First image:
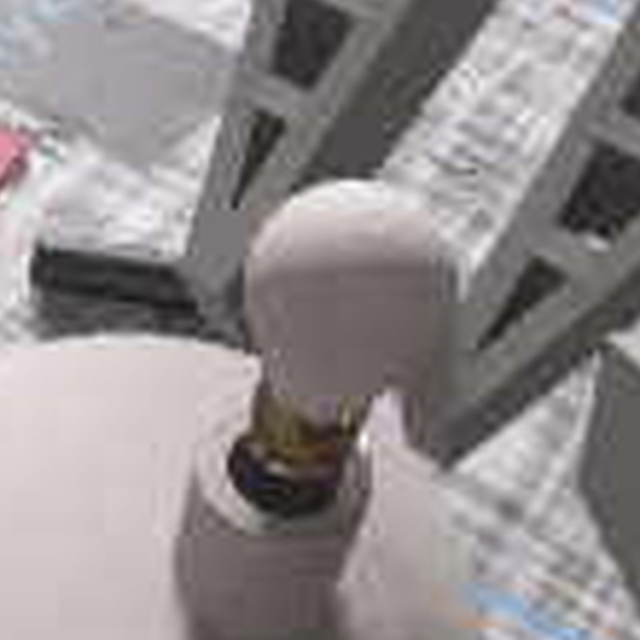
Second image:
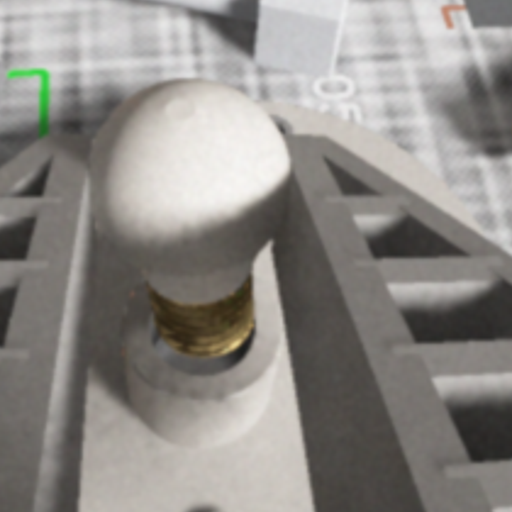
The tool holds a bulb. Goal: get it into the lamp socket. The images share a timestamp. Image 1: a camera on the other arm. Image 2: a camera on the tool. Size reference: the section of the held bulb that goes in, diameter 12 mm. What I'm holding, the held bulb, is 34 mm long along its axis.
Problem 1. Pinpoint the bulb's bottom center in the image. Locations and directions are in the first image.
(300, 432)
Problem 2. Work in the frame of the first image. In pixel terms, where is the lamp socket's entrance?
(285, 469)
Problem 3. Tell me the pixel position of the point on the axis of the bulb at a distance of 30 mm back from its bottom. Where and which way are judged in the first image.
(365, 252)
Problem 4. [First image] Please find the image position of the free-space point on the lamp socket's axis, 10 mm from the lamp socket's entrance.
(304, 408)
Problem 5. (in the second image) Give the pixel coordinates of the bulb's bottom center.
(204, 316)
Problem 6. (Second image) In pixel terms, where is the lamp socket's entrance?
(202, 326)
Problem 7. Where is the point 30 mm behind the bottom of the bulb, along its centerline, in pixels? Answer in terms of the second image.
(184, 142)
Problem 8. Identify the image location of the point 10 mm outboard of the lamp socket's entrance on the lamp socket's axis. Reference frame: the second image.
(205, 290)
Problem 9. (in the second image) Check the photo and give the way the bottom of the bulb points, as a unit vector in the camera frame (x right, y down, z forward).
[0.11, 0.67, 0.74]
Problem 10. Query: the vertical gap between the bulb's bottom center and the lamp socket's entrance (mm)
5.4 mm
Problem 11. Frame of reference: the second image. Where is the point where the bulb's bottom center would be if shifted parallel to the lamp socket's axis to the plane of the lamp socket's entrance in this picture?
(202, 334)
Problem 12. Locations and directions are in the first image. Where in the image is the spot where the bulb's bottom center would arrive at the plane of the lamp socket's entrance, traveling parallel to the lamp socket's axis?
(290, 464)
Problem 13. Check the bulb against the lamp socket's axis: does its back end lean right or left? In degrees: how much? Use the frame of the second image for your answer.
left, 5°
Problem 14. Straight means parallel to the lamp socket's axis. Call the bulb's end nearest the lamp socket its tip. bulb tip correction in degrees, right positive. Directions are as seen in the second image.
-5
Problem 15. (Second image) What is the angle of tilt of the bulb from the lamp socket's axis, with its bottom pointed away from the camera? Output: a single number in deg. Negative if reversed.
-7
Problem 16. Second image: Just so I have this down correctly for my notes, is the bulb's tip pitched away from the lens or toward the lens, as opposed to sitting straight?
Toward
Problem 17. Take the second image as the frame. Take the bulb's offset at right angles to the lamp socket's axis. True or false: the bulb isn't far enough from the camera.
True
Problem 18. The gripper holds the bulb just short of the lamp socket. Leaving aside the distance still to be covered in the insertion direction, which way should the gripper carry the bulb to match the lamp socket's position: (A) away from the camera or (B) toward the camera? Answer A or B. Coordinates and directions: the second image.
A
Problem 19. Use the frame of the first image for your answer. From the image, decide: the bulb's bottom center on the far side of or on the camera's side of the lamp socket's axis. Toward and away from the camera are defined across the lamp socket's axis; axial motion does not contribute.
far side
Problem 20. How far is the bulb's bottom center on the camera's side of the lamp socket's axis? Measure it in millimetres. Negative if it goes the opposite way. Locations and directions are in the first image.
-1.0
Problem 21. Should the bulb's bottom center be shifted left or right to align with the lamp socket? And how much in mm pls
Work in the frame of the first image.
left, 0.4 mm
